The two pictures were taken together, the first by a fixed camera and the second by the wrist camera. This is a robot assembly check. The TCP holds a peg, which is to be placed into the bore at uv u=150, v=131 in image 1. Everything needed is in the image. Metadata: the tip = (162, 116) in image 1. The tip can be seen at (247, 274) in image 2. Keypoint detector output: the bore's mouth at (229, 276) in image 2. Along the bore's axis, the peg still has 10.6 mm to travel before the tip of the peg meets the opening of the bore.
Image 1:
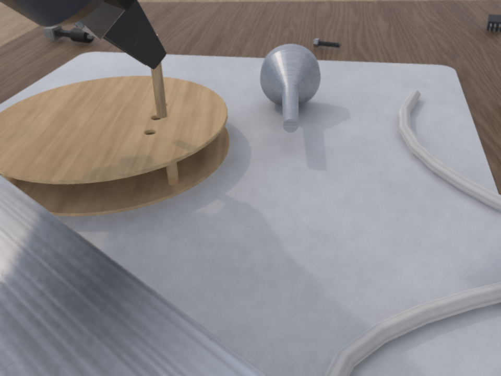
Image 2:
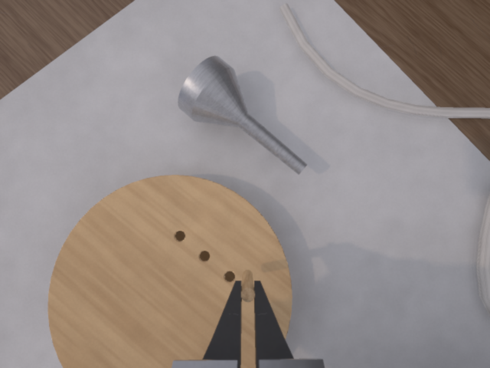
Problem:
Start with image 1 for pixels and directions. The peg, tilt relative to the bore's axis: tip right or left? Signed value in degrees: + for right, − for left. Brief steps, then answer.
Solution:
Tip at (162, 116)
20 mm back along its center line: (157, 74)
If it were straight, that would be at (156, 74)
The difference has a component of 0.8 px right
At about 2.27 px/mm, that's 0.8 / 2.27 = 0.4 mm
Its back end leans asin(0.4 / 20) = 1° that way, so its tip points left
Answer: -1
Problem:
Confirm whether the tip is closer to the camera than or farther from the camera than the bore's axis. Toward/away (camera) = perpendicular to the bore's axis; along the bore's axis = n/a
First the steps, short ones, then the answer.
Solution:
Image 1: tip at (162, 116), bore at (150, 131)
Image 2: tip at (247, 274), bore at (229, 276)
Let g be the gap along the axis, d the offset away from image 1's camera, and s the offset to the right in image 1
s ≈ 6.6 mm
In image 1 it looks 6.5 mm out along the axis: 0.91 g + 0.42 d - 0.01 s = 6.5
In image 2 it looks 8.0 mm across the axis (right is positive): -0.99 d + 0.14 s = 8.0
Solving: g = 10.5 mm, d = -7.1 mm
Answer: Closer
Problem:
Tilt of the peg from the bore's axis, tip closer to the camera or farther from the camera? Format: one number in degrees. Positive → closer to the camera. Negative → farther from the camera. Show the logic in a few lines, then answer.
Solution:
If it were straight, the peg would be seen about 66° from end-on
It's seen about 67° from end-on
Its back end leans 67 - 66 = 1° farther from the camera, so its tip points closer to the camera
Answer: 1
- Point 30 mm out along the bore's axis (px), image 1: (140, 72)
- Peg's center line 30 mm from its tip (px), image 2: (247, 290)
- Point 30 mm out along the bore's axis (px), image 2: (225, 292)
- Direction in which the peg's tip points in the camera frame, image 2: [-0.01, 0.14, 0.99]
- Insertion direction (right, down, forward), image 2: [-0.01, 0.13, 0.99]
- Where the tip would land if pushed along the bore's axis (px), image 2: (247, 270)
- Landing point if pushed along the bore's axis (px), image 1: (165, 136)
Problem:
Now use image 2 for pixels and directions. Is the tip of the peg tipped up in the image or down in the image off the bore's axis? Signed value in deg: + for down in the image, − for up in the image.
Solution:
1
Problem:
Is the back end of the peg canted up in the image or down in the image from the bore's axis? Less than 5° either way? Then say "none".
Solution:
none
